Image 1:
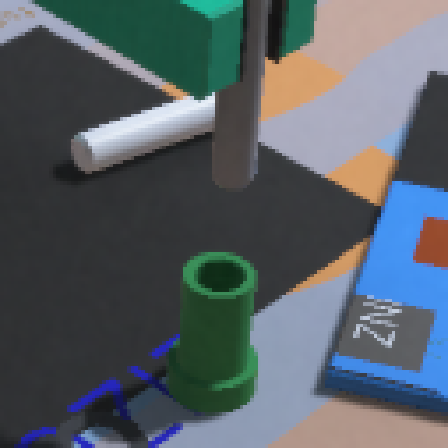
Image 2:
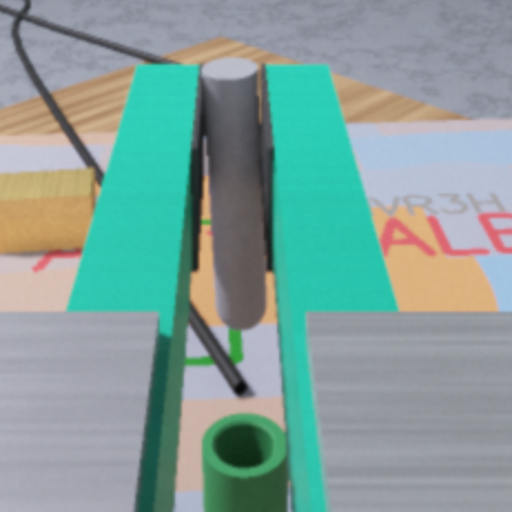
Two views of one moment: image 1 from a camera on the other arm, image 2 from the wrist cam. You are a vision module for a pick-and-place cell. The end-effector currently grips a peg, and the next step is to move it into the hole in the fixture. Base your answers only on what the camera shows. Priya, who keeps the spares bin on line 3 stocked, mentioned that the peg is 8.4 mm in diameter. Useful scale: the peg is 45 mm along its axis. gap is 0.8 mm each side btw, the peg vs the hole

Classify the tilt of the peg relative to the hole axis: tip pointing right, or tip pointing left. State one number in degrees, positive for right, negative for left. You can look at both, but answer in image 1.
0

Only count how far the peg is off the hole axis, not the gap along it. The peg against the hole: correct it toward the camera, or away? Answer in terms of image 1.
away

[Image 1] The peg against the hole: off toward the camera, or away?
toward the camera

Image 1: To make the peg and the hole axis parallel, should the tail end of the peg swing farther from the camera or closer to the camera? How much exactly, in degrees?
2° closer

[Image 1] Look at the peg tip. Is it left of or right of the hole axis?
Right

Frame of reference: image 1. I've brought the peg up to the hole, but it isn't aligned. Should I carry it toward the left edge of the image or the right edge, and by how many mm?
The left edge, 1 mm
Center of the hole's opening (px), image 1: (219, 274)
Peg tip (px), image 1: (231, 187)
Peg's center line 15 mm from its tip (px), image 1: (237, 118)
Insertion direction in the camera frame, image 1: [-0.05, 0.81, 0.58]
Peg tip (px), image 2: (242, 325)
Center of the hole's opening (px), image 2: (244, 443)
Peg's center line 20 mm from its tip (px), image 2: (236, 215)
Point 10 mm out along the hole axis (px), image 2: (243, 392)
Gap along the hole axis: 22 mm
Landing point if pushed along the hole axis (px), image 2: (244, 437)
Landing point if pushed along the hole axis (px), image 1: (224, 277)

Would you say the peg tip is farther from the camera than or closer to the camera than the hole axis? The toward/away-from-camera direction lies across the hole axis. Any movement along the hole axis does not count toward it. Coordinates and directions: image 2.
Farther
